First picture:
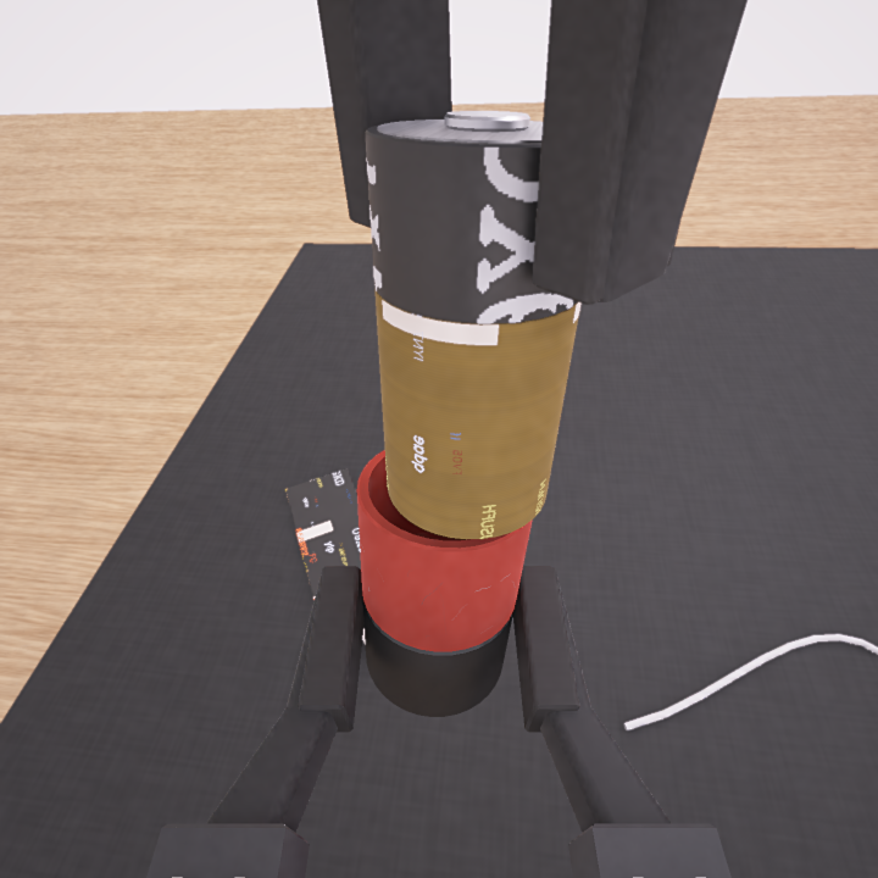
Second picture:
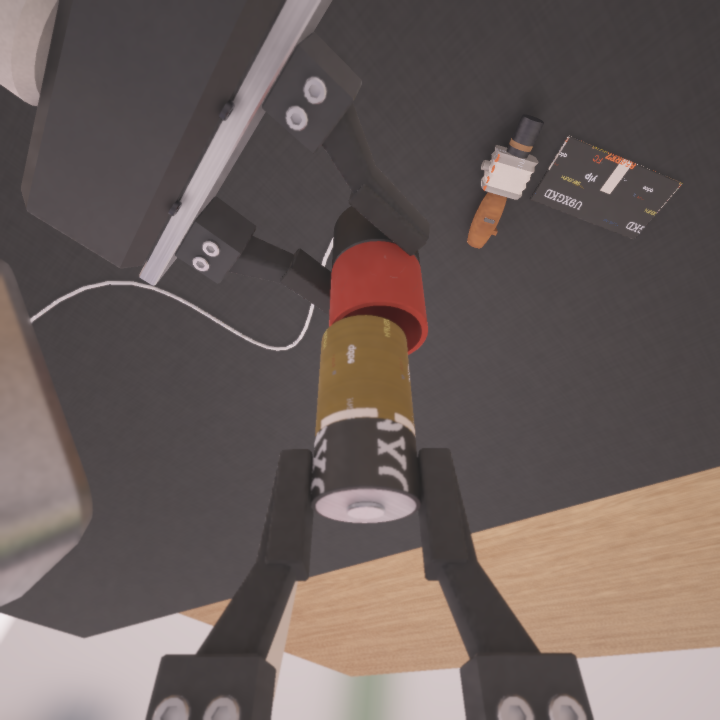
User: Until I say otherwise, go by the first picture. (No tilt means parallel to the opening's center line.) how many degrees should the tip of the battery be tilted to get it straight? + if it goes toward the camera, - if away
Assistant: +2°

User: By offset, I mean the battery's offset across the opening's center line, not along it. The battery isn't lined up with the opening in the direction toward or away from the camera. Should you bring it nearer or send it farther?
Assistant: Farther

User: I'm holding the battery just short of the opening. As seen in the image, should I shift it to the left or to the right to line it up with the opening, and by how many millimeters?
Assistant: To the left, 3 mm

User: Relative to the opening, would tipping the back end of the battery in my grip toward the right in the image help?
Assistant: Yes

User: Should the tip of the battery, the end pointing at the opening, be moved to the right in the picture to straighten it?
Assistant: No

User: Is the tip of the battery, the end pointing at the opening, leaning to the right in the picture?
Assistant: Yes
